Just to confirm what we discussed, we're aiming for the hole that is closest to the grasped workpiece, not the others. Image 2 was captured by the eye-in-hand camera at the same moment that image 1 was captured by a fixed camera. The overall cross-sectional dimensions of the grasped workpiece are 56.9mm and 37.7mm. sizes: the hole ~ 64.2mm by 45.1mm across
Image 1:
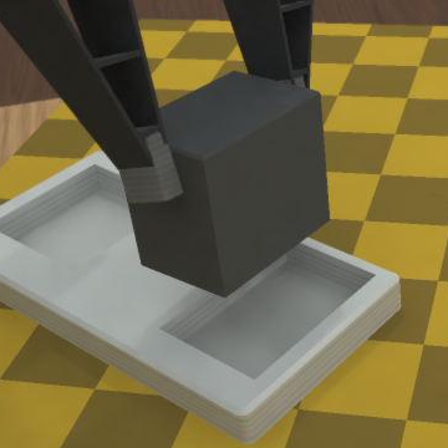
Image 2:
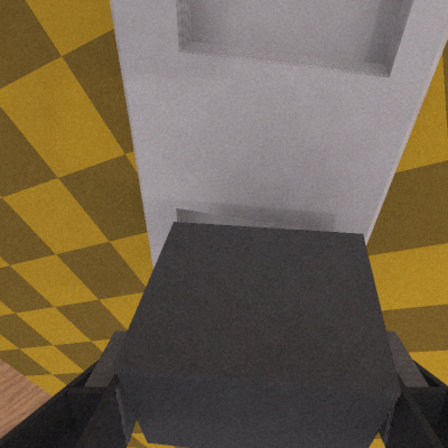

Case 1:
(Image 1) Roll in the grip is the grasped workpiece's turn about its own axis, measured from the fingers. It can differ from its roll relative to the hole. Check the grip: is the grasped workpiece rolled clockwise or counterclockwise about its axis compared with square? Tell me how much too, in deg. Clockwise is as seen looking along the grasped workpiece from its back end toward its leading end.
0°
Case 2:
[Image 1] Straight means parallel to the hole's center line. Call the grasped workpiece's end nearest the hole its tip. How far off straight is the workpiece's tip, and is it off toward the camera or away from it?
4°, toward the camera
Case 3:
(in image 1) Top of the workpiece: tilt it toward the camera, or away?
Toward
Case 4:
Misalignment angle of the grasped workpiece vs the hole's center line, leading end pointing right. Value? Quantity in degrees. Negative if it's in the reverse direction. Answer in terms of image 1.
-2
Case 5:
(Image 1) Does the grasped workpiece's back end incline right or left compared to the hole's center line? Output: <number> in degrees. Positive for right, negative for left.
2
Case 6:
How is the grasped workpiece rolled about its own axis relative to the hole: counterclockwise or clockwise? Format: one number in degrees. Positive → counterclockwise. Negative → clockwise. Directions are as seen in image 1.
4
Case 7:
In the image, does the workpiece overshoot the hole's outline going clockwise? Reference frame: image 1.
No.
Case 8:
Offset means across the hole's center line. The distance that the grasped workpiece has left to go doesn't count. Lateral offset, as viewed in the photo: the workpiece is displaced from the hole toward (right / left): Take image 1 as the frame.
Left
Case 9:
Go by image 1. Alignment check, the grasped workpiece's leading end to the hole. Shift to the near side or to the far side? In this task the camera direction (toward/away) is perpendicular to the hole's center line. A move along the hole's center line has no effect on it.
Near side
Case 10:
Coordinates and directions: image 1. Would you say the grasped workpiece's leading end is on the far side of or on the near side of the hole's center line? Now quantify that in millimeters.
13.9 mm to the far side
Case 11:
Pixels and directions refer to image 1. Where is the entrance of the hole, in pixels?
(270, 301)
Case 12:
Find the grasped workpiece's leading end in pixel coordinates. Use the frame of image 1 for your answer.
(239, 244)
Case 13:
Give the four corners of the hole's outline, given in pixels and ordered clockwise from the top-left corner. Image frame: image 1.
(158, 328), (283, 235), (376, 274), (254, 379)
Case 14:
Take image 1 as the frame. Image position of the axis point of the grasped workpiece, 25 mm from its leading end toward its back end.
(229, 180)
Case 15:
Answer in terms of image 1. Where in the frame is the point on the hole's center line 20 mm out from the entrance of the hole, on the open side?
(262, 255)
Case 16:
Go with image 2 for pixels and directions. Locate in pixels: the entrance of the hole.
(257, 265)
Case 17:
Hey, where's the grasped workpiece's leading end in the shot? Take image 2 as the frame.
(264, 270)
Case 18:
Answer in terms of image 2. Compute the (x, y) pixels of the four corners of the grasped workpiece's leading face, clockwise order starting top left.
(177, 222), (358, 234), (338, 310), (189, 299)
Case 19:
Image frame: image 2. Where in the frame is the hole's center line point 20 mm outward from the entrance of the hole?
(248, 304)
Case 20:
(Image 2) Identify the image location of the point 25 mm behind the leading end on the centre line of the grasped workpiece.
(259, 332)
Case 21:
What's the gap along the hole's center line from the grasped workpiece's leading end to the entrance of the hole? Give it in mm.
16.5 mm
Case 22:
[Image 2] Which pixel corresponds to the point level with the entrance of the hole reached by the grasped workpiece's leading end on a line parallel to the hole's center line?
(270, 238)
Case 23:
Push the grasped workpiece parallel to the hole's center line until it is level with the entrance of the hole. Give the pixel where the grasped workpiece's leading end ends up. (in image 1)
(246, 280)
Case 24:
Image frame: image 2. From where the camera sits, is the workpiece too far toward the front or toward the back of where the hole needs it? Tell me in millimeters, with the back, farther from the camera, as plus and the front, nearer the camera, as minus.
-15.3 mm
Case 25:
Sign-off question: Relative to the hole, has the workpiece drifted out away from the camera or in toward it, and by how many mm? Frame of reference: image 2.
In toward the camera, 15.3 mm
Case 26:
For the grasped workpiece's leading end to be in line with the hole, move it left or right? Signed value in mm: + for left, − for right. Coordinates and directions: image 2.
2.9
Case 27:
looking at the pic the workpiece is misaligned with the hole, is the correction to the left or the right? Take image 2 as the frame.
to the left
